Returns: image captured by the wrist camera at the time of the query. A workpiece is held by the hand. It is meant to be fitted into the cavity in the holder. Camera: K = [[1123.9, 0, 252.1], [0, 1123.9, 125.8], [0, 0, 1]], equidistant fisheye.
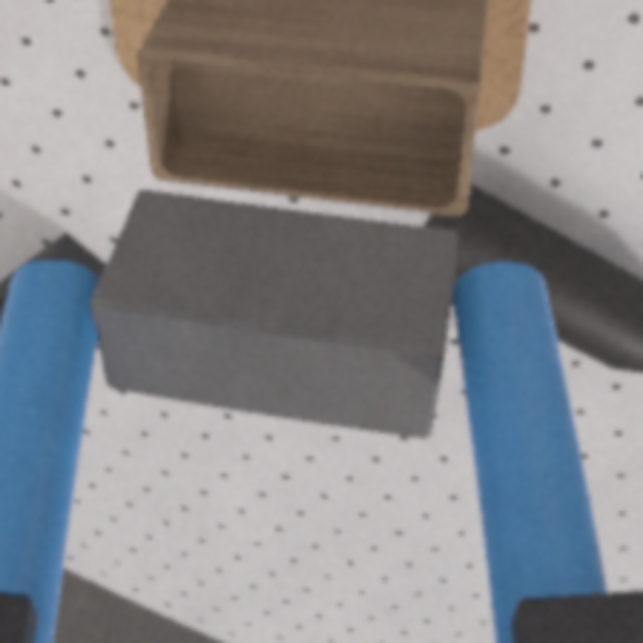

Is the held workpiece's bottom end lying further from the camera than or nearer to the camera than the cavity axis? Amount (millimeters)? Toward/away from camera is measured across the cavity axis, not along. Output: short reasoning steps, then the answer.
Leading end at (295, 253), cavity at (304, 135)
Gap along the axis ≈ 24.7 mm
Pushed straight in, it lands at (326, 143)
Its miss has a component of 1.1 px further from the camera
Scale that way ≈ 4.98 px/mm
Offset = 1.1 / 4.98 = 0.2 mm
Answer: 0.2 mm further

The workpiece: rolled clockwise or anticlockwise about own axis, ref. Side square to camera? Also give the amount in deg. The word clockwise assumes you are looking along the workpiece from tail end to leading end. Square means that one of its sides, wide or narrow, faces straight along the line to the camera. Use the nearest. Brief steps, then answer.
Across its leading end, its midline runs from (148, 232) to (447, 274)
Square to the camera, that would run from (148, 215) to (443, 291)
So it's rolled about 10° anticlockwise
Answer: 10 degrees anticlockwise

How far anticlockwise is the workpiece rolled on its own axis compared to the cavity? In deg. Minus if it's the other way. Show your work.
Across its leading end, its midline runs from (148, 232) to (447, 274)
Matched to the cavity, that would run from (149, 235) to (448, 271)
So it's rolled about 1° clockwise
Answer: -1

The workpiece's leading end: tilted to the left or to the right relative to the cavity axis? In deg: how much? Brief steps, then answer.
Leading end at (295, 253)
20 mm back along its center line: (266, 365)
If it were straight, that would be at (264, 363)
The difference has a component of 2.6 px to the right
At about 7.96 px/mm, that's 2.6 / 7.96 = 0.3 mm
Its tail end leans asin(0.3 / 20) = 1° that way, so its leading end points to the left
Answer: 1 degree left

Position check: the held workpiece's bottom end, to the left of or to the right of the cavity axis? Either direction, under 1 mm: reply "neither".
right

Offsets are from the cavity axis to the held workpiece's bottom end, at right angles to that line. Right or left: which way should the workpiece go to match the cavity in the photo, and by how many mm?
Left, 3.7 mm
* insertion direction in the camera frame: [0.22, -0.61, 0.76]
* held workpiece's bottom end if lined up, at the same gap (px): (270, 245)
